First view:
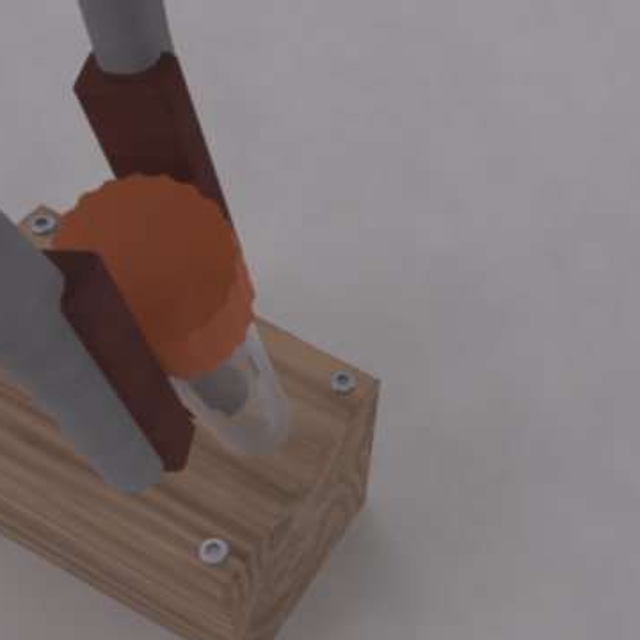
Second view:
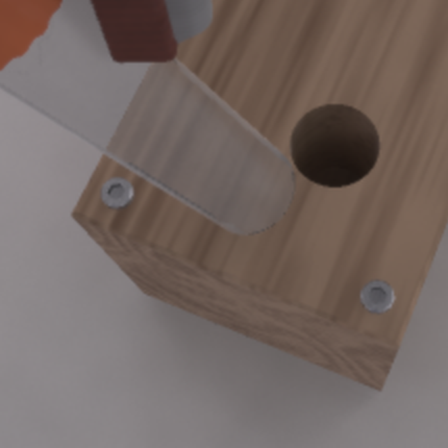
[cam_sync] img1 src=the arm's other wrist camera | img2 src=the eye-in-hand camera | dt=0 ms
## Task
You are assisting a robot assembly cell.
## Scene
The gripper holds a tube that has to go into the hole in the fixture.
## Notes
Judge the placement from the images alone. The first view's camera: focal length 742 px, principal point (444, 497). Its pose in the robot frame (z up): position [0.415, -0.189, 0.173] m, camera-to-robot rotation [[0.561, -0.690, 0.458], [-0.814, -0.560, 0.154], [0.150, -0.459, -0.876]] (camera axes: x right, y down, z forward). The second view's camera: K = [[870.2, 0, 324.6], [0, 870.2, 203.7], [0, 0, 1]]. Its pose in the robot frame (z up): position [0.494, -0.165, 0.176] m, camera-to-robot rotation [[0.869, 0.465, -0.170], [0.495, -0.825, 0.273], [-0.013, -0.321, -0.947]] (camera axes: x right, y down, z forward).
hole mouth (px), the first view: (211, 390)
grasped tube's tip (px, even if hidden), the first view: (253, 420)
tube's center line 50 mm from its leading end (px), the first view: (180, 311)
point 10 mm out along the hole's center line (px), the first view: (204, 356)
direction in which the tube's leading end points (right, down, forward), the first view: [-0.10, 0.13, 0.99]
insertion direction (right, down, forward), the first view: [-0.15, 0.46, 0.88]
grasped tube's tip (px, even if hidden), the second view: (254, 191)
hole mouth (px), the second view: (334, 144)
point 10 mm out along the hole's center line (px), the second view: (334, 117)
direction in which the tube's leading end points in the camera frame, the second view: [0.36, 0.31, 0.88]
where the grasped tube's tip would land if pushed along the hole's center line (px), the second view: (260, 212)
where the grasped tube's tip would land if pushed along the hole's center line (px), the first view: (257, 448)

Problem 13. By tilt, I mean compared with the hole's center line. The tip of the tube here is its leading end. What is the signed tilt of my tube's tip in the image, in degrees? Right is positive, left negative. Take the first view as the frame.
8°

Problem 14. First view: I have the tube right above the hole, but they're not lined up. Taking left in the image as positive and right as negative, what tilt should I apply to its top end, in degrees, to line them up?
-8°

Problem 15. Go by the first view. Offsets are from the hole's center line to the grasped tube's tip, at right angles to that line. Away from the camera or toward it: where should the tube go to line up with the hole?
Away from it

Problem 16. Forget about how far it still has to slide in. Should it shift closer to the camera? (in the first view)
No

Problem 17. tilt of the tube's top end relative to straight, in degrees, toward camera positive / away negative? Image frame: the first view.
+19°

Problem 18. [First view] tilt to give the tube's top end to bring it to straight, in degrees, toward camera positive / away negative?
-19°

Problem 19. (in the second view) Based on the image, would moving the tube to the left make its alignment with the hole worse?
Yes

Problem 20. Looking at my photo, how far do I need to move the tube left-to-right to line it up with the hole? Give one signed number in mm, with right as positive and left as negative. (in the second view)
+12.4 mm
